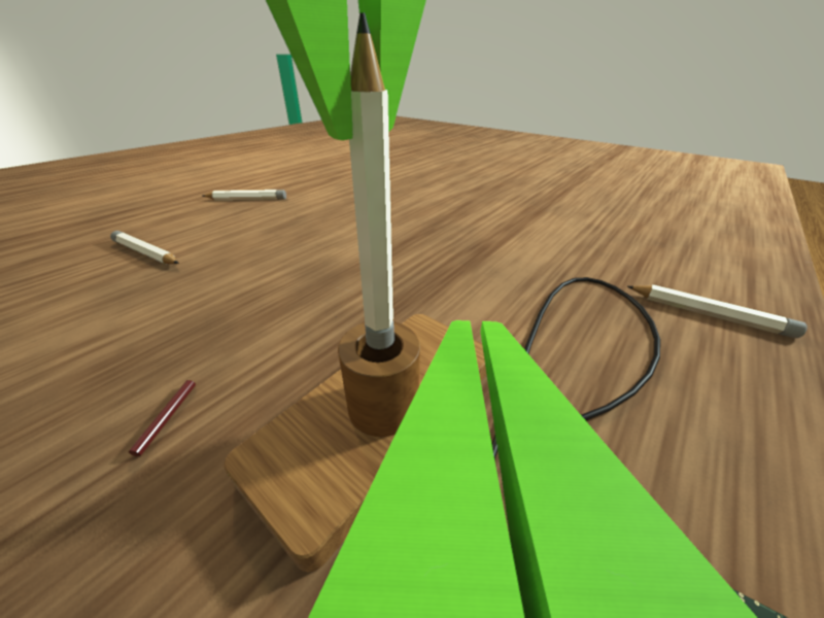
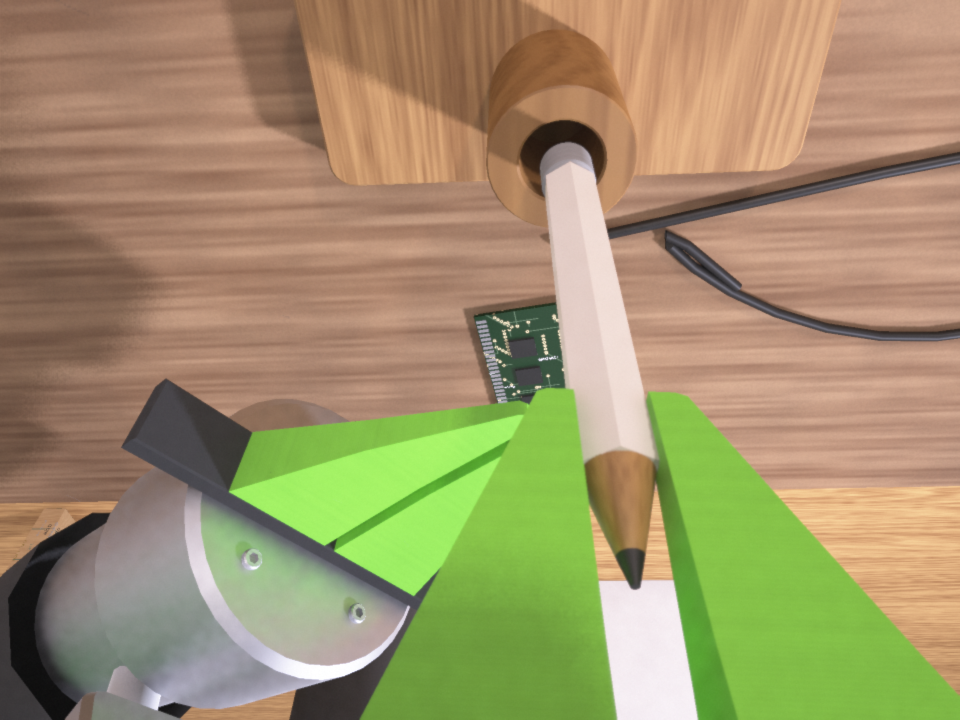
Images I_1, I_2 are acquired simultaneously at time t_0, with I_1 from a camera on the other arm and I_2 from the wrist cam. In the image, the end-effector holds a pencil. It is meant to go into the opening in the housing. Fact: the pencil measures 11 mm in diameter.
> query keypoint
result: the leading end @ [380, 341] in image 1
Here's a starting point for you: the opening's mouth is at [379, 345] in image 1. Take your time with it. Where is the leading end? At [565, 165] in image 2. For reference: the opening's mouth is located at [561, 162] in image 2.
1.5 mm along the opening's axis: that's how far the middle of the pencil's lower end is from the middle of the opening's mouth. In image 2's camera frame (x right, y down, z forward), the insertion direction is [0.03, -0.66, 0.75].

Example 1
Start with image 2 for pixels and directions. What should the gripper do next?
It's lined up and straight, so slide it straight in.
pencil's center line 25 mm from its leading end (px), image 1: [377, 288]
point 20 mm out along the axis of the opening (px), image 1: [376, 304]
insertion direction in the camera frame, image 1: [-0.01, 0.80, 0.60]
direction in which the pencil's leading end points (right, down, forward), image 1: [-0.01, 0.81, 0.59]
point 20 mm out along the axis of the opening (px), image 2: [567, 208]
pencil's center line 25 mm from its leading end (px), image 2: [575, 225]
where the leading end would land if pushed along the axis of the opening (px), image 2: [565, 162]
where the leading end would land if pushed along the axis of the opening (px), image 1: [380, 344]
